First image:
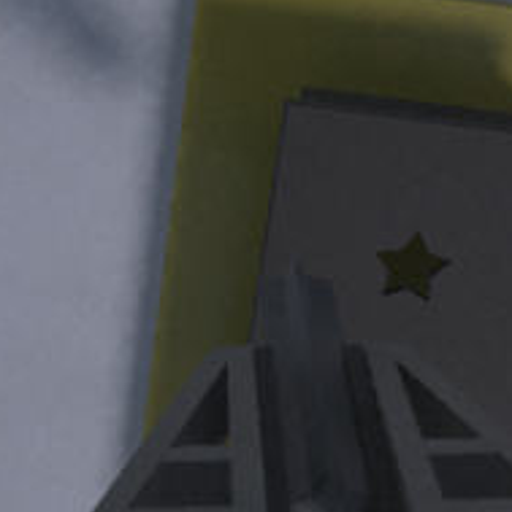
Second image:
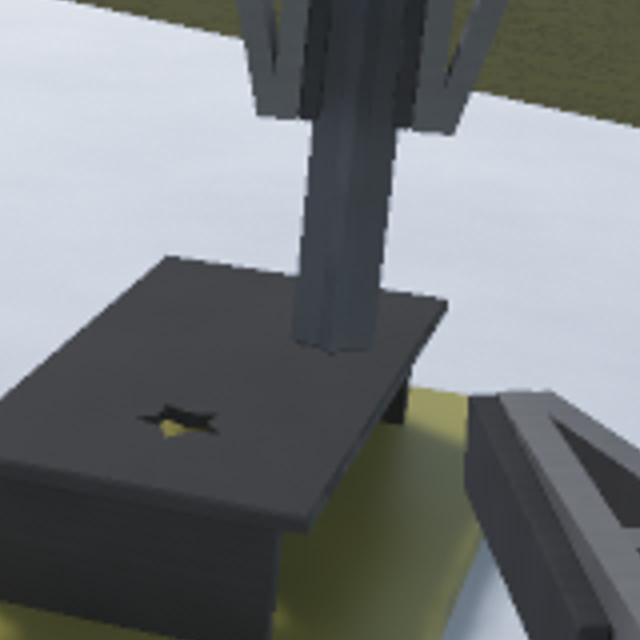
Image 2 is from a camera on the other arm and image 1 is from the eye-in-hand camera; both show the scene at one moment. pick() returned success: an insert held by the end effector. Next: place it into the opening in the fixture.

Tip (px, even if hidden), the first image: (294, 290)
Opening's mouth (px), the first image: (411, 268)
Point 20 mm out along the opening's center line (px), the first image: (433, 329)
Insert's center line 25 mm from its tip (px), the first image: (307, 377)
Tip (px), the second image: (331, 345)
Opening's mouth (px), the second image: (181, 421)
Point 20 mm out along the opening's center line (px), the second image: (195, 249)
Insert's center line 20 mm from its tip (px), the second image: (351, 164)
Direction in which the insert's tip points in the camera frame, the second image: [-0.06, 0.93, 0.36]
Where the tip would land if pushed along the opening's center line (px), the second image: (321, 445)
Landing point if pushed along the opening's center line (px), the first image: (289, 257)
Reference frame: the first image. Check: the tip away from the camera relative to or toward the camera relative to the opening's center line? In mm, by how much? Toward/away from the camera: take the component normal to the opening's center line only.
5.8 mm toward
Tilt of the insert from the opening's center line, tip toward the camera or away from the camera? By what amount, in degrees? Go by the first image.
0°
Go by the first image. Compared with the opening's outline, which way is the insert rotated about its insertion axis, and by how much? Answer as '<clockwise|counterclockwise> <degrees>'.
counterclockwise 9
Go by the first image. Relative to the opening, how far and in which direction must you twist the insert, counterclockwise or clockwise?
Twist it 9° clockwise.
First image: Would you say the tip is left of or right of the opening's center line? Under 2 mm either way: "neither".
Left
